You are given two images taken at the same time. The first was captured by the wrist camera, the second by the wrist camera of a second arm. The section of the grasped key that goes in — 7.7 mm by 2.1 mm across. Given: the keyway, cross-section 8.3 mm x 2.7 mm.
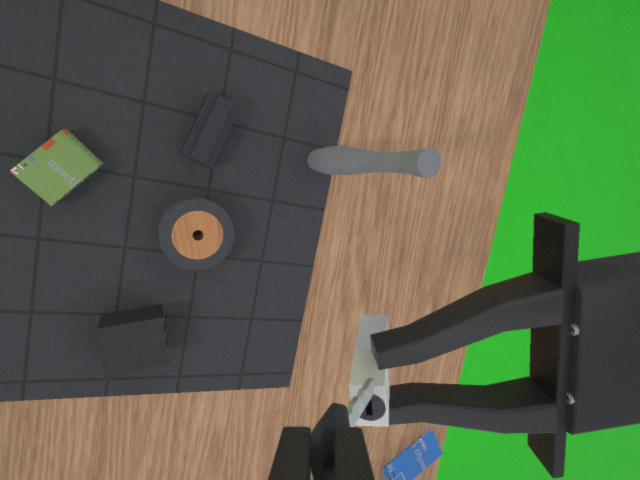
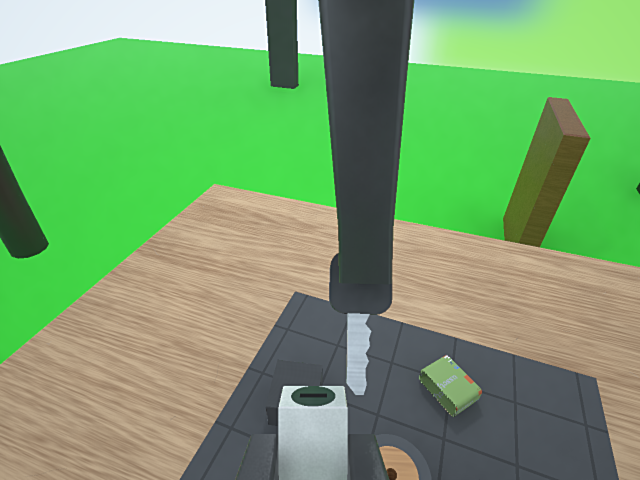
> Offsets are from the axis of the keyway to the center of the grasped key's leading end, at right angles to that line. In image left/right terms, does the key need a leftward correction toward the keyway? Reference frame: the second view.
Yes
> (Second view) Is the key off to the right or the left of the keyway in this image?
The right
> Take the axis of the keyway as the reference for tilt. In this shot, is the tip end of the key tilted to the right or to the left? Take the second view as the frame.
It's tilted to the left.
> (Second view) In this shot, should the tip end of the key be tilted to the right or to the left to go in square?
It should be tilted to the right.
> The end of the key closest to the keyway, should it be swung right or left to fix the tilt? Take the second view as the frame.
It should be swung right.
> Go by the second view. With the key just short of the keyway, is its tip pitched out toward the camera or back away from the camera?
Out toward the camera
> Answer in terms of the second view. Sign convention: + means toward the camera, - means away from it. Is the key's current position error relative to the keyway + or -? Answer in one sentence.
The error is +.
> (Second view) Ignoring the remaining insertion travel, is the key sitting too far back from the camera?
No.
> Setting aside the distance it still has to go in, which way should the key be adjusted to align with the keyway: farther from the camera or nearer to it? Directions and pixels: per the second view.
Farther
